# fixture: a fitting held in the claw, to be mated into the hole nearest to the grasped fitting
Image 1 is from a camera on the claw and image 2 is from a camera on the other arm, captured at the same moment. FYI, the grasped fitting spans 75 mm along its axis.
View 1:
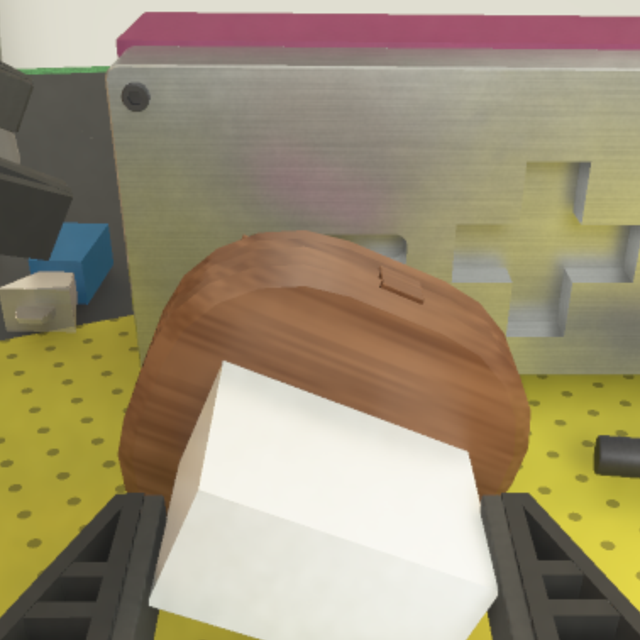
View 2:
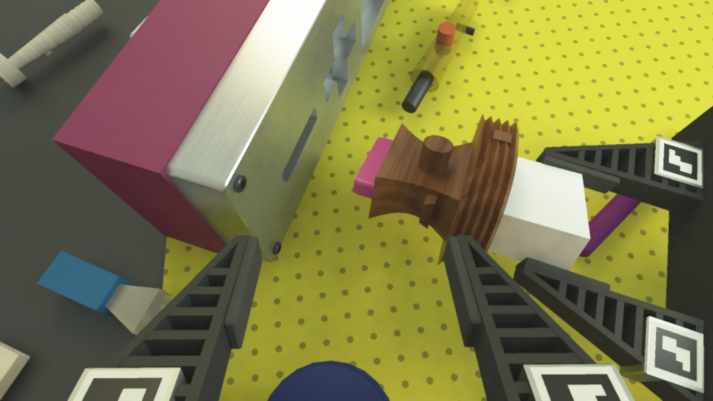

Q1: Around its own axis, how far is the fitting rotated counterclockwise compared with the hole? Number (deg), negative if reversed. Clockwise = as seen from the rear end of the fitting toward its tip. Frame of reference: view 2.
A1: -23
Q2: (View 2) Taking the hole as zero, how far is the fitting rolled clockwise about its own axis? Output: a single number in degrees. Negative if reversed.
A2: 23
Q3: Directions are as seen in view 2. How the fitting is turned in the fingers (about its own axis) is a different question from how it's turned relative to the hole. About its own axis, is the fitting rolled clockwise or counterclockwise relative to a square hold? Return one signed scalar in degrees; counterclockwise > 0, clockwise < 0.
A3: -23
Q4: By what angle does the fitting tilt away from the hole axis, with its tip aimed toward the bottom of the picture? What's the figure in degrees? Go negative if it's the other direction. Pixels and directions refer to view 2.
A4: 0
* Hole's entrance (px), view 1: (325, 253)
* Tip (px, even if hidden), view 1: (323, 304)
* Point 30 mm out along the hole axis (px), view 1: (326, 318)
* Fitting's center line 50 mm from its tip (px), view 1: (323, 466)
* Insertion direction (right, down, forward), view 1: [-0.02, -0.53, 0.85]
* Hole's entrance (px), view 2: (300, 144)
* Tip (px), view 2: (366, 163)
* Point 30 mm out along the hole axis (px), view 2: (375, 166)
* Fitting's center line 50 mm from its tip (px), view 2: (501, 201)
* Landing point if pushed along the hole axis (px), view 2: (299, 144)
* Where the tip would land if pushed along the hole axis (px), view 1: (323, 248)
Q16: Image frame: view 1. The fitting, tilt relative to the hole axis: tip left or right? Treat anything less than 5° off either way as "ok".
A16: ok
